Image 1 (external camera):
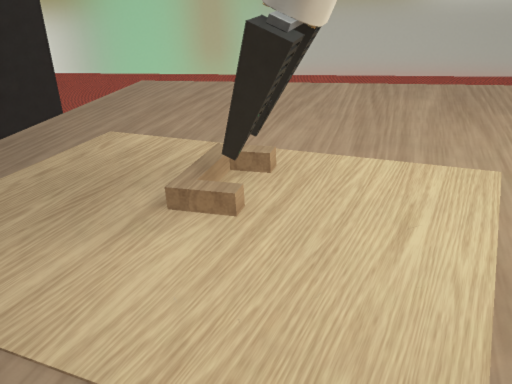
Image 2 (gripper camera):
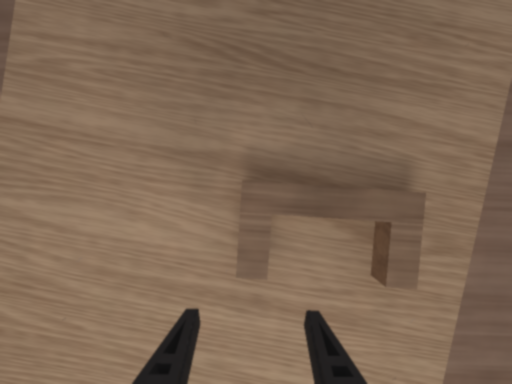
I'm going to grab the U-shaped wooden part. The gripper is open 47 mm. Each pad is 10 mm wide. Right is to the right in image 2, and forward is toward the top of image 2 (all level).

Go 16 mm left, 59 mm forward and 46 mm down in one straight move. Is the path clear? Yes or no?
No
